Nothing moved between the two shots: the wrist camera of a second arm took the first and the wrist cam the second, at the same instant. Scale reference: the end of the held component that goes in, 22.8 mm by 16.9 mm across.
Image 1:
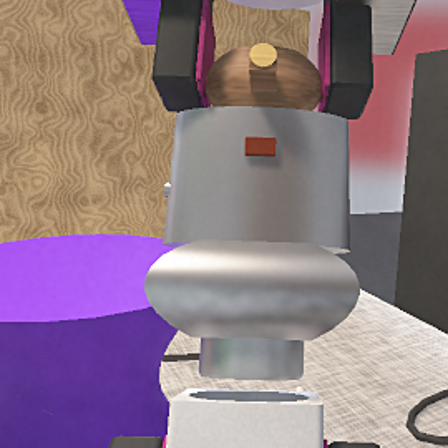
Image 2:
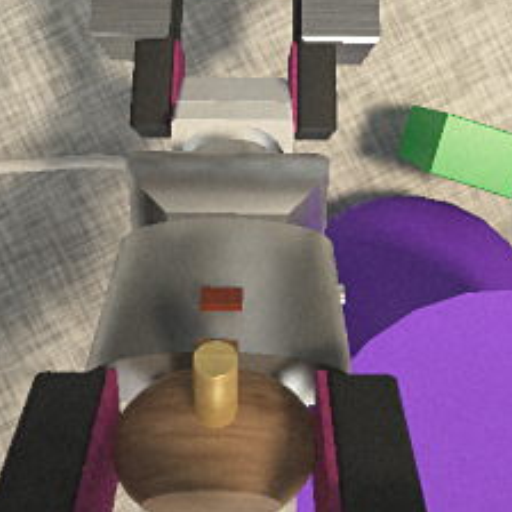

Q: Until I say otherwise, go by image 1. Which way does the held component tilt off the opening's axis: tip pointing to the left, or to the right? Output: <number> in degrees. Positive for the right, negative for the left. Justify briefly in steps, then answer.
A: Tip at (250, 377)
50 mm back along its center line: (260, 160)
If it were straight, that would be at (260, 160)
The difference has a component of 0.0 px to the right
At about 4.07 px/mm, that's 0.0 / 4.07 = 0.0 mm
Its tail end leans asin(0.0 / 50) = 0° that way
=> 0

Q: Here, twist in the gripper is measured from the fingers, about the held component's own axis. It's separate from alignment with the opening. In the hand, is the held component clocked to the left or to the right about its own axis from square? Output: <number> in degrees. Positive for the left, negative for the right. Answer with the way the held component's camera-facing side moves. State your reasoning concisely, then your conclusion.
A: Across its tip, its midline runs from (201, 375) to (300, 378)
Square in the fingers, that would run from (201, 375) to (300, 378)
So it's rolled about 0°
=> 0

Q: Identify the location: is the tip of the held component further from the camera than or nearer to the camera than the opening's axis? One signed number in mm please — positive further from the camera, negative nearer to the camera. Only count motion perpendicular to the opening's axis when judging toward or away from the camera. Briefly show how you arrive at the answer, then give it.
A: Image 1: tip at (250, 377), opening at (249, 395)
Image 2: tip at (231, 167), opening at (232, 161)
Let g be the gap along the axis, d the offset away from image 1's camera, and s the offset to the right in image 1
s ≈ 0.1 mm
In image 1 it looks 3.7 mm out along the axis: 0.99 g + 0.1 d = 3.7
In image 2 it looks 1.6 mm out along the axis: 0.55 g + 0.83 d + 0.06 s = 1.6
Solving: g = 3.8 mm, d = -0.6 mm
=> -0.6

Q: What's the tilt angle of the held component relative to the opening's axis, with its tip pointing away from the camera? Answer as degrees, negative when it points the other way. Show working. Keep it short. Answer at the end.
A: If it were straight, the held component would be seen about 86° from end-on
It's seen about 86° from end-on
Its tail end leans 86 - 86 = 0°
=> 0

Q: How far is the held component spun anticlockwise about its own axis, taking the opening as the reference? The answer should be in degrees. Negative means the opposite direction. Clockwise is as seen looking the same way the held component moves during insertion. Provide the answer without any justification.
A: 0
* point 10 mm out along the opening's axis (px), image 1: (251, 346)
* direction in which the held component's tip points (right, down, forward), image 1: [-0.03, 0.96, -0.29]
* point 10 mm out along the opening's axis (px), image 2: (231, 184)
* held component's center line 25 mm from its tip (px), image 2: (227, 235)
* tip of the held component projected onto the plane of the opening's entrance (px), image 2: (231, 159)
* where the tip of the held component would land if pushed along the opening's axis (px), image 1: (250, 396)

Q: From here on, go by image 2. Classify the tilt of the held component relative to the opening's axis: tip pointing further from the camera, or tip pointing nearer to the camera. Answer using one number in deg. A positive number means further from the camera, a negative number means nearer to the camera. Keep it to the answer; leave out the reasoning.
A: 0

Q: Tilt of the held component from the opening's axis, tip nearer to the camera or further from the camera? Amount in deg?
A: 0 deg
